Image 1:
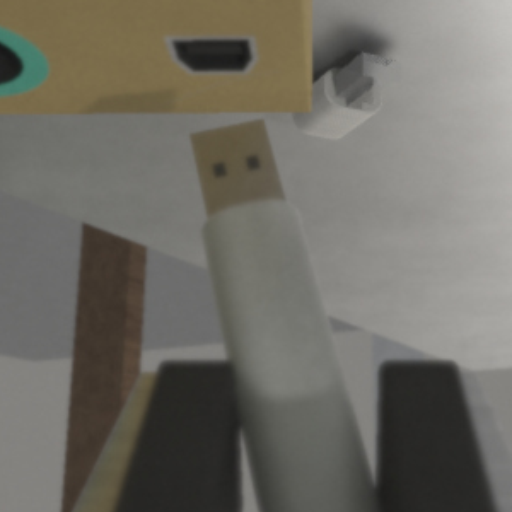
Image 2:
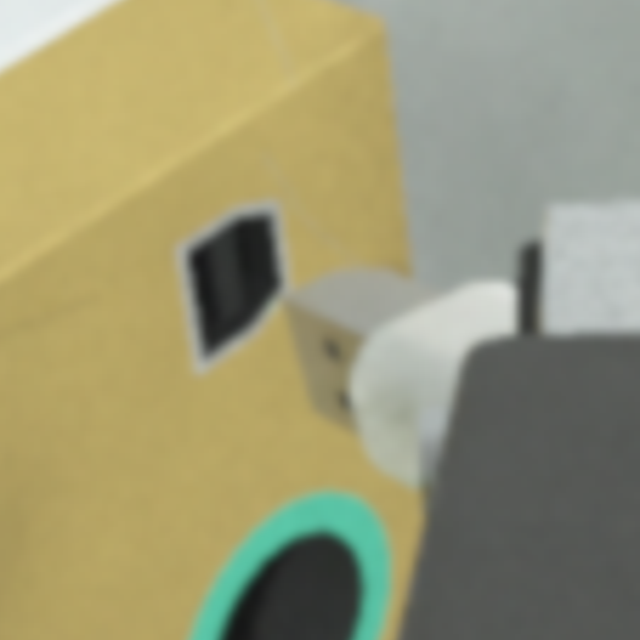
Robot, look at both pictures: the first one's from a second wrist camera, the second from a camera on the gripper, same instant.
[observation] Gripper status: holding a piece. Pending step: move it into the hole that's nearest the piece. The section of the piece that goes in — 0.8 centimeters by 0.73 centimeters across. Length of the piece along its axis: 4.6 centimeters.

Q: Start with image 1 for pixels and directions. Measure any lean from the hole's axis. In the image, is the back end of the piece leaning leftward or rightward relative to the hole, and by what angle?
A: Rightward, 12°
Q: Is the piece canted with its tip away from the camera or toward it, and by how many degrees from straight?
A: Tip away from the camera, 18°
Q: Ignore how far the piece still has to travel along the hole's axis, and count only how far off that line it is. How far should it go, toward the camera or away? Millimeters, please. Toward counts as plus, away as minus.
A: -3.3 mm
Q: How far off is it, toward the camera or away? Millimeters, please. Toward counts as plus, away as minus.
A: +3.3 mm
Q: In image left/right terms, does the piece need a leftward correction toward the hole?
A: Yes
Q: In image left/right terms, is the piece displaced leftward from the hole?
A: No
